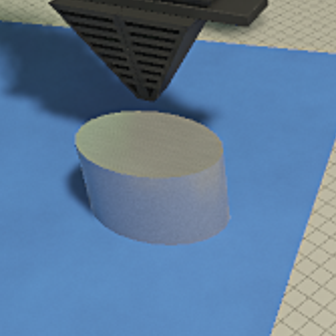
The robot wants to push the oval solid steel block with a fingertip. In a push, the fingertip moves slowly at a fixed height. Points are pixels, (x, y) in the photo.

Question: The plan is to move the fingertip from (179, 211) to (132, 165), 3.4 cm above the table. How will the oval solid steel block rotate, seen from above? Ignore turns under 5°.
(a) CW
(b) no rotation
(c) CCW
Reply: a
